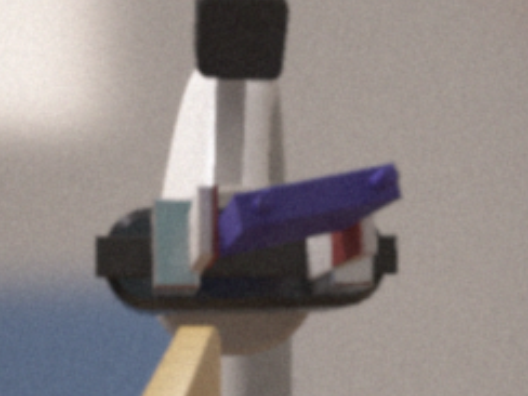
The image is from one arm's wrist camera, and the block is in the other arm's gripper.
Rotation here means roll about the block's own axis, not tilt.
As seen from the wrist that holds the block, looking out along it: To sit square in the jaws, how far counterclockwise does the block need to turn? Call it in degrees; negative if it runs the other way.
12

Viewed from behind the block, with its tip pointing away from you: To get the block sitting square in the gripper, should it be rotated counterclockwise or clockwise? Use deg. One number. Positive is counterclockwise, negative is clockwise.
12

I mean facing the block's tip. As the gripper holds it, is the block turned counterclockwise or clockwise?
counterclockwise
